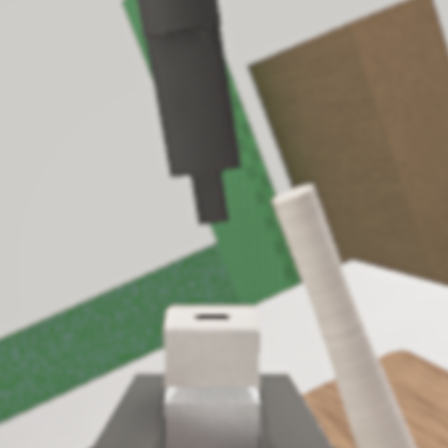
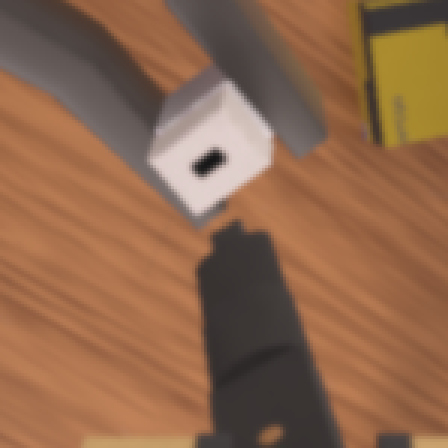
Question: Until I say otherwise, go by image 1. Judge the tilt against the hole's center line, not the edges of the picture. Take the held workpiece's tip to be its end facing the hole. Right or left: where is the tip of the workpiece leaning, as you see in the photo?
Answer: right
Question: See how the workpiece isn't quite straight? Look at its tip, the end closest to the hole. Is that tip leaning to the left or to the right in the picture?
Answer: Right
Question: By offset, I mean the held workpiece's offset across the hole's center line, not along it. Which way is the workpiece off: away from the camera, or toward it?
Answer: away
